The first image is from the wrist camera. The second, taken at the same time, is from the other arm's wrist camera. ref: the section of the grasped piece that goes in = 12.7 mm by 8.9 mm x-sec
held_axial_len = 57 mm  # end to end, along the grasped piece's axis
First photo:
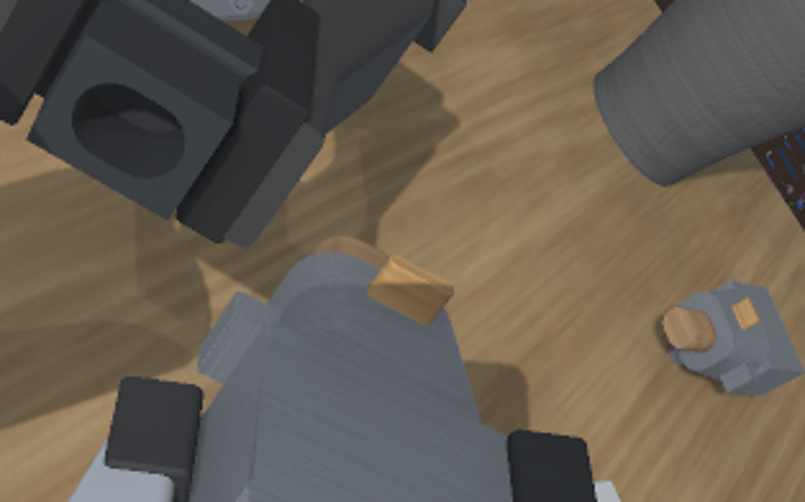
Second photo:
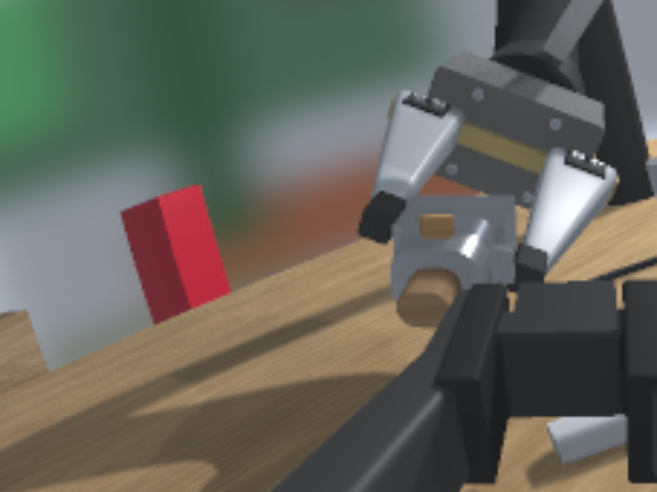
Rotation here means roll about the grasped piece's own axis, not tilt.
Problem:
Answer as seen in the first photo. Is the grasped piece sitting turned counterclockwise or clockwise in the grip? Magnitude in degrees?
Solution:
Clockwise, 21°
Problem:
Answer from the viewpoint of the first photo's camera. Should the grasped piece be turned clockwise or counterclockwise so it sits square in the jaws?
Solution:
Counterclockwise
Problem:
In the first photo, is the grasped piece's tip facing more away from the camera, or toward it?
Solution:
Away
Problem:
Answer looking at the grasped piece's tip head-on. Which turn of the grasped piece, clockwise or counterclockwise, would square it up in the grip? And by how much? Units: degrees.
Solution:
Clockwise, 21°
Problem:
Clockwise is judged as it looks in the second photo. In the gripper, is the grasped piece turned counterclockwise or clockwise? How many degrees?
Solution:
Counterclockwise, 21°
